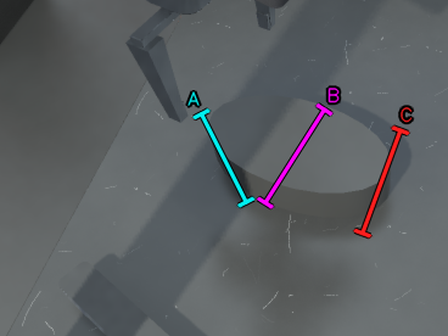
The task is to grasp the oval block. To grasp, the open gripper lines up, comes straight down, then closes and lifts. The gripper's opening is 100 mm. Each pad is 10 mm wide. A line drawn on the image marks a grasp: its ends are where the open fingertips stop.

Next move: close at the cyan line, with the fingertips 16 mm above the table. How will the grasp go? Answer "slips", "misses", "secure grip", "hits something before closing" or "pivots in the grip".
slips
